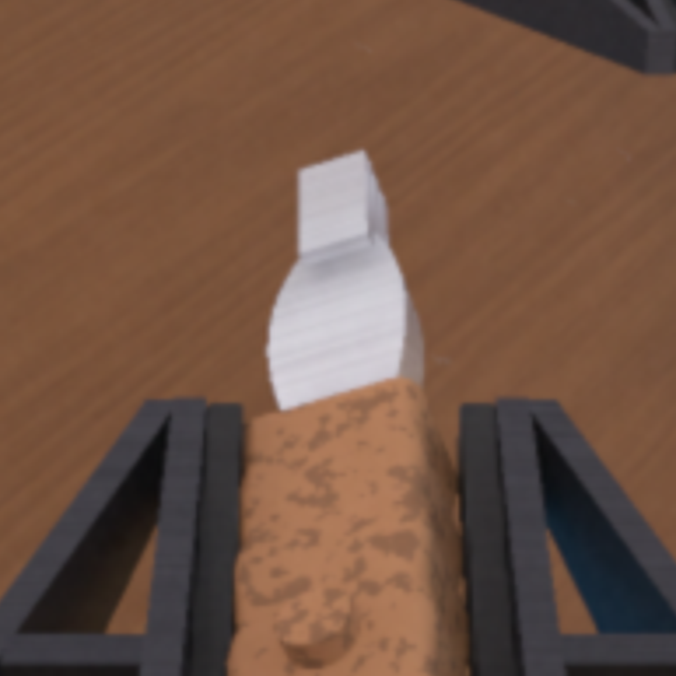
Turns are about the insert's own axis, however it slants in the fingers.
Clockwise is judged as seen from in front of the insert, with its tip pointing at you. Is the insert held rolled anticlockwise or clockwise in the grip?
clockwise

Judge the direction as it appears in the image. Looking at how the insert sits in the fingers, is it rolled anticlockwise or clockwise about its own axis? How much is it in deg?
anticlockwise, 19°

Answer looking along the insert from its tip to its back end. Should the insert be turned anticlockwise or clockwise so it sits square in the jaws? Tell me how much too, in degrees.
anticlockwise, 19°
